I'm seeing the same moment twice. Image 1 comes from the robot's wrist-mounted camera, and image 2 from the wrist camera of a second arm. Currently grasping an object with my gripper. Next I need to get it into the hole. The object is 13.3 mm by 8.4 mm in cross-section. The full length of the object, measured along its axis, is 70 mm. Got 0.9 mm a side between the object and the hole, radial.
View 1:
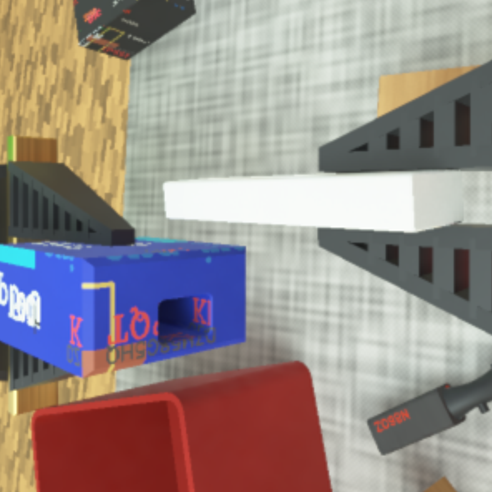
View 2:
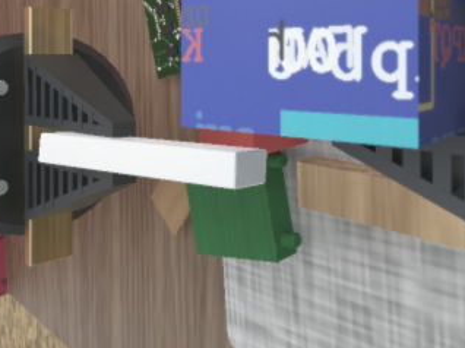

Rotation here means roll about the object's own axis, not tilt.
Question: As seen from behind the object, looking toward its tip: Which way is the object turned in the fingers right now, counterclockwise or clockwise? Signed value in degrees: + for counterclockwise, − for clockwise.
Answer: 5
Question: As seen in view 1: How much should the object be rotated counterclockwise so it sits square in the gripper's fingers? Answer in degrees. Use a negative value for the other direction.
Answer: -5
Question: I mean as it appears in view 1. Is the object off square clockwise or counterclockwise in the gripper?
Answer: counterclockwise
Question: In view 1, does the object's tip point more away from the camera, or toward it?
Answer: away
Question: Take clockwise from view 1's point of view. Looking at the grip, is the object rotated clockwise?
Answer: no
